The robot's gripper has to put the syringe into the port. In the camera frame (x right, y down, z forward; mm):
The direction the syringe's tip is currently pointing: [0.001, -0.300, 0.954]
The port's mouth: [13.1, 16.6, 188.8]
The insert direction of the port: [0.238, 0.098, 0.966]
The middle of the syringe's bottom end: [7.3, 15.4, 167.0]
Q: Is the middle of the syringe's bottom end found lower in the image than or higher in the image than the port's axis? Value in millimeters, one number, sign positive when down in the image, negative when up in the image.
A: 1

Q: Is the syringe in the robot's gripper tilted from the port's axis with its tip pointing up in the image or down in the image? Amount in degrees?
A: up, 23°

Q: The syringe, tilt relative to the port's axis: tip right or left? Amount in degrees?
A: left, 13°

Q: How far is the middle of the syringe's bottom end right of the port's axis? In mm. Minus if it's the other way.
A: 0
